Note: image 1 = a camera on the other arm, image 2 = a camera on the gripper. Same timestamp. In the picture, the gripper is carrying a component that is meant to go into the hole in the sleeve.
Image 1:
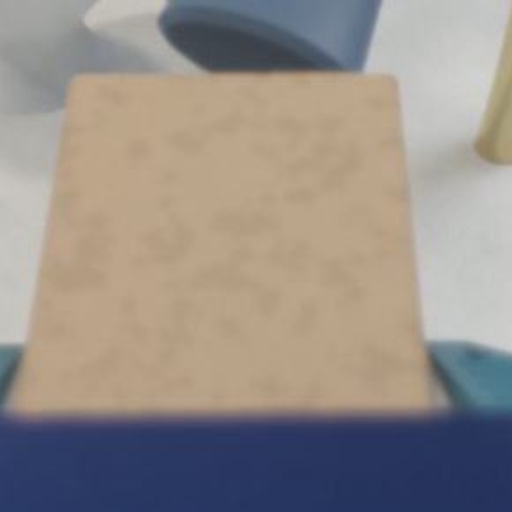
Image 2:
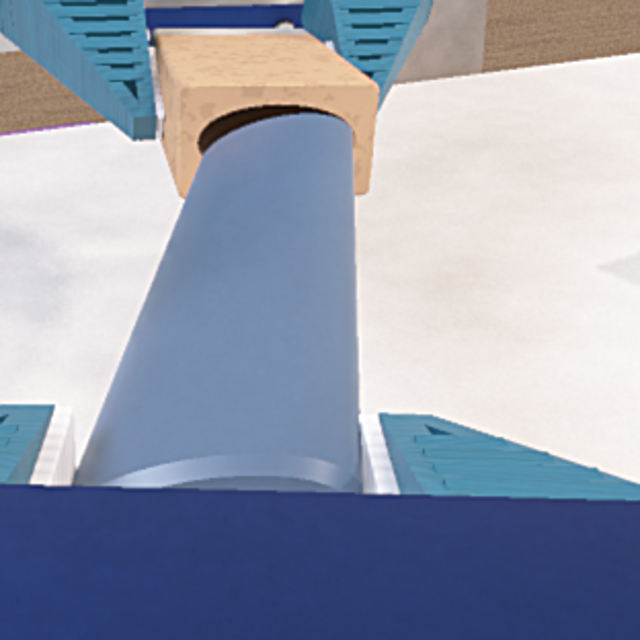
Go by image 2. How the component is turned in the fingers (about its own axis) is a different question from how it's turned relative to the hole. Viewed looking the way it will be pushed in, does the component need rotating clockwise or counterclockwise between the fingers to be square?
clockwise

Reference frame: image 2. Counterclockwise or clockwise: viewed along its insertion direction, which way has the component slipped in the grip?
It has slipped counterclockwise in the grip.

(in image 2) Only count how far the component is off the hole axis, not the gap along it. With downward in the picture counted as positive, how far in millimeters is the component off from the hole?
-1.6 mm

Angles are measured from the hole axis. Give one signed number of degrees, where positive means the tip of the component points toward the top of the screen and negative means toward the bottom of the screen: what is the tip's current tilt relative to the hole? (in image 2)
2

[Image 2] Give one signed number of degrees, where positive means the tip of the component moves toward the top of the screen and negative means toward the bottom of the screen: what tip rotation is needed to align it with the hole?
-2

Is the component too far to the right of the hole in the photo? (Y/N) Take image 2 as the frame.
N

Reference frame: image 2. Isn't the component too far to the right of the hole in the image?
No

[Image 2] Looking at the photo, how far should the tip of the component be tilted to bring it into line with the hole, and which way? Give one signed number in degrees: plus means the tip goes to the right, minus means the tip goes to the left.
-13°

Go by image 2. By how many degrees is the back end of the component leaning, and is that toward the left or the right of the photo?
13°, toward the left.

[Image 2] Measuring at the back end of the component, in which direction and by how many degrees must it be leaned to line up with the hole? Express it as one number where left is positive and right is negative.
-13°

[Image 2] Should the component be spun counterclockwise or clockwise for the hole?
Clockwise

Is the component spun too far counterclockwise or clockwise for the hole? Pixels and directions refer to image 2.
Counterclockwise

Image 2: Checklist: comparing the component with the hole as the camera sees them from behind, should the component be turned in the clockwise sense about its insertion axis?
Yes
